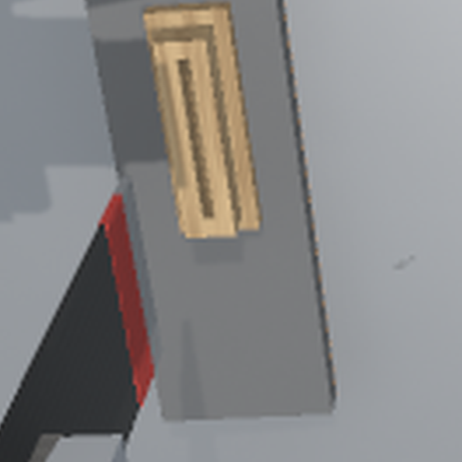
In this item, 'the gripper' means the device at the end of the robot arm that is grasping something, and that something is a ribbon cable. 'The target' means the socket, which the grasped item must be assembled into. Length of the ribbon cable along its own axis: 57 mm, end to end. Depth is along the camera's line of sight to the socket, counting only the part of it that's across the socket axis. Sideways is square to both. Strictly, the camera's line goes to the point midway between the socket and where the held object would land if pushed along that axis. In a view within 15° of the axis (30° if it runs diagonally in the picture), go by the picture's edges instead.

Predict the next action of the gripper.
It's lined up and straight, so guide it straight in.
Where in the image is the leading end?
x=142, y=265
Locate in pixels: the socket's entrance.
x=195, y=141
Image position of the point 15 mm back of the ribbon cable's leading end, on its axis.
x=107, y=347
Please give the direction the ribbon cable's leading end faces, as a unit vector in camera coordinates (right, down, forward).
[0.05, -0.36, 0.93]
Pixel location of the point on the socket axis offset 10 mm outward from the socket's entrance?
x=178, y=180
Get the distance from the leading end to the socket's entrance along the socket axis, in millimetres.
28.9
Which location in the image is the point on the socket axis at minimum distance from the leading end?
x=142, y=265
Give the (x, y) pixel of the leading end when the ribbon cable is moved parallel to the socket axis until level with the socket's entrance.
x=195, y=141
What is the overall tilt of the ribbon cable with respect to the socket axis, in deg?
0
